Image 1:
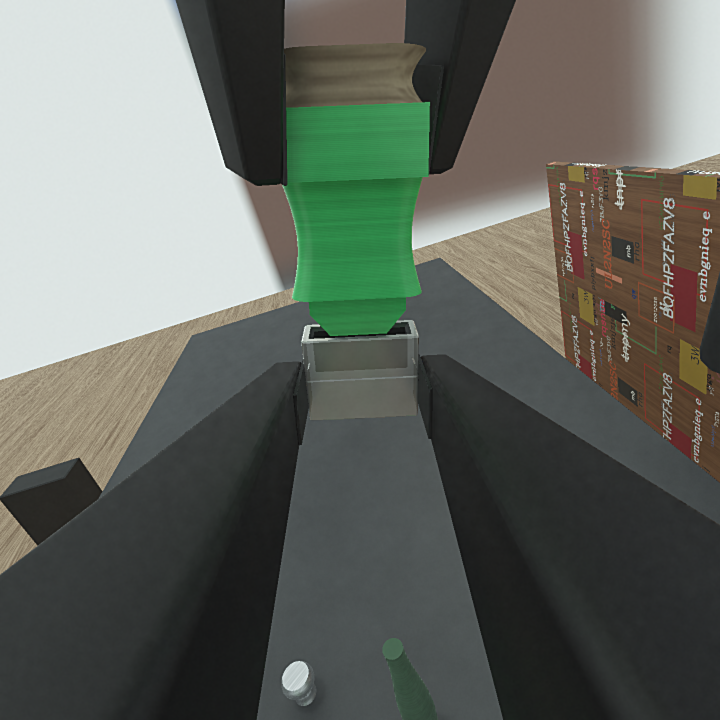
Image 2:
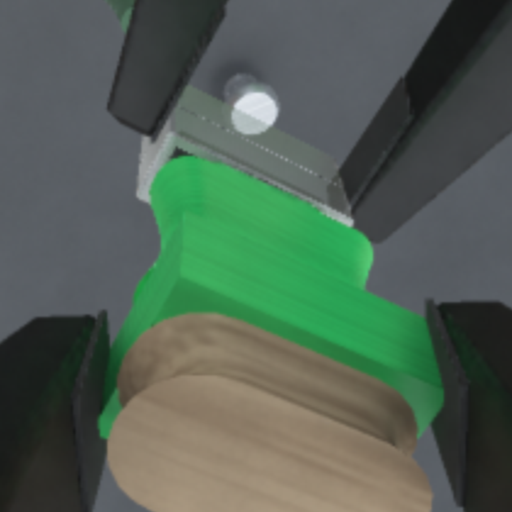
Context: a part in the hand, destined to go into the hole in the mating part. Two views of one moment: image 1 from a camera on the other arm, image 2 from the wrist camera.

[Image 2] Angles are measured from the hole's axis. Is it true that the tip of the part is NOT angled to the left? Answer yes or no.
yes

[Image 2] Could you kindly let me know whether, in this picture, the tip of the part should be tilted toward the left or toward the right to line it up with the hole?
The tip should be tilted toward the left.

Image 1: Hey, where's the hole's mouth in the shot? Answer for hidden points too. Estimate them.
(359, 330)

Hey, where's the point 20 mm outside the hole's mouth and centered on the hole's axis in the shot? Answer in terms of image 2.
(253, 276)

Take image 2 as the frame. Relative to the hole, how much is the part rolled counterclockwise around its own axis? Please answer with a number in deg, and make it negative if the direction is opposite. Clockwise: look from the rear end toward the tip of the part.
1

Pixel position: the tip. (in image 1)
(358, 332)

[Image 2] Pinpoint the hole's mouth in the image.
(246, 210)

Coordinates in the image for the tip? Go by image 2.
(261, 192)

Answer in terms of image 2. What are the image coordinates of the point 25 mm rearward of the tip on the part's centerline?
(264, 286)

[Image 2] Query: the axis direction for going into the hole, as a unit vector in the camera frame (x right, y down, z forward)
[-0.04, -0.47, 0.88]

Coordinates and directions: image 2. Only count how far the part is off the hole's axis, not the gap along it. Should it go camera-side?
No.

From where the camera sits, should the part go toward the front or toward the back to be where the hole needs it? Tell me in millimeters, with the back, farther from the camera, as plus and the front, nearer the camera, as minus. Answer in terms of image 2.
+2.9 mm

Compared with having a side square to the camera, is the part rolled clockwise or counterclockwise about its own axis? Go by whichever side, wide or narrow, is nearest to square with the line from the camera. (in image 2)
Clockwise

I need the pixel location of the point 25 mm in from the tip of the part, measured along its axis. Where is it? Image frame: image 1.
(354, 231)

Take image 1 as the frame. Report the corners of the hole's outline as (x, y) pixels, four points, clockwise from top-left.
(314, 327), (404, 323), (407, 332), (312, 337)

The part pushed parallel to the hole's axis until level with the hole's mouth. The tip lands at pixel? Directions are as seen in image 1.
(358, 336)

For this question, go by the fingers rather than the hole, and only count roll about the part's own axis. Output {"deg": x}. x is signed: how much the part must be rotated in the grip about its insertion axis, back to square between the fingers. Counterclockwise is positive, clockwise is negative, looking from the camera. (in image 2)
{"deg": 30}

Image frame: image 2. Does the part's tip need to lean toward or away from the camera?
It needs to lean away from the camera.

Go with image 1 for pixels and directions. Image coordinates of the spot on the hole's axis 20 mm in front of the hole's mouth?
(355, 254)

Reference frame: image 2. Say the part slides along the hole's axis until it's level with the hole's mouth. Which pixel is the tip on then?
(261, 189)
